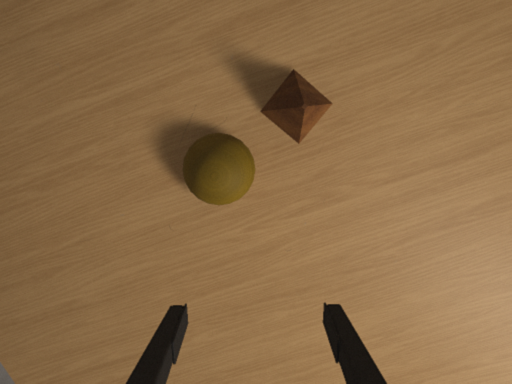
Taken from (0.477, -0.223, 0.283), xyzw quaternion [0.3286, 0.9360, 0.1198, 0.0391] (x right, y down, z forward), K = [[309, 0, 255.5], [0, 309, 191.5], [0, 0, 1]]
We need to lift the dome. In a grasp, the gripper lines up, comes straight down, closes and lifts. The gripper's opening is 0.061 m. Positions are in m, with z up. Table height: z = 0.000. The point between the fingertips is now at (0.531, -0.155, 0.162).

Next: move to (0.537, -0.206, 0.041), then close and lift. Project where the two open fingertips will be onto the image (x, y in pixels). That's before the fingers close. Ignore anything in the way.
(171, 178) and (247, 177)

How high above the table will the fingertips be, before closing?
0.041 m

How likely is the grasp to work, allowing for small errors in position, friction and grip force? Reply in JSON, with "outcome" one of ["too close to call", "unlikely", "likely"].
{"outcome": "unlikely"}

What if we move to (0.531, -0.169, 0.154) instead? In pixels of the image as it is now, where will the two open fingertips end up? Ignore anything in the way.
(171, 282) and (302, 281)

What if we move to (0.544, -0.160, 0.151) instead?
(165, 305) and (290, 304)
